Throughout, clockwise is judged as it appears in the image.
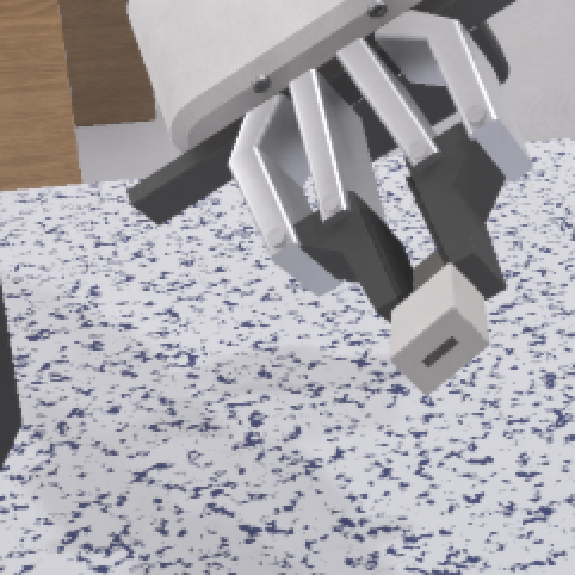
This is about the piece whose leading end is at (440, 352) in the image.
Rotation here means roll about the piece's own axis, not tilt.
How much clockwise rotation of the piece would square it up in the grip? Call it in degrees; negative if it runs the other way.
10
